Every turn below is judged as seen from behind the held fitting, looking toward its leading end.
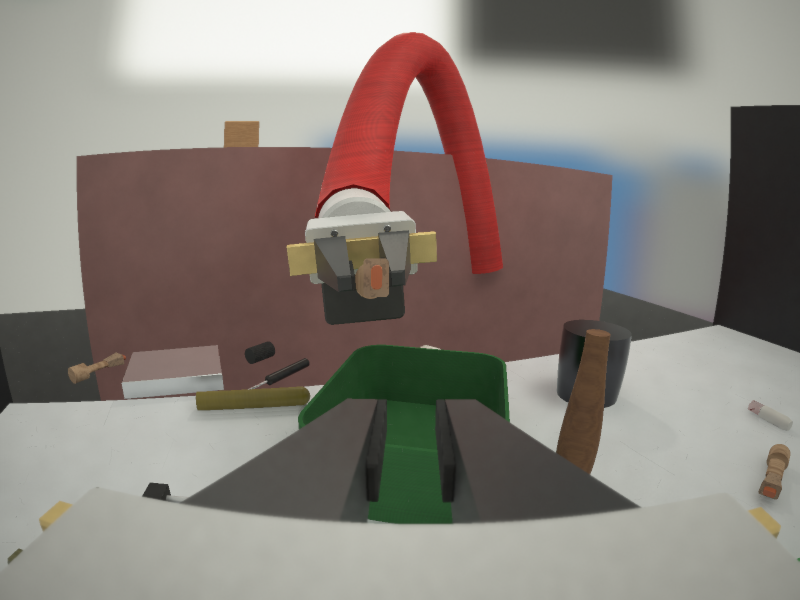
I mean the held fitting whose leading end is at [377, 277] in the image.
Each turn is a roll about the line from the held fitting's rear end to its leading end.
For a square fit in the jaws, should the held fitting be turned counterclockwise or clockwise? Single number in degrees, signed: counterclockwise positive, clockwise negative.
-6
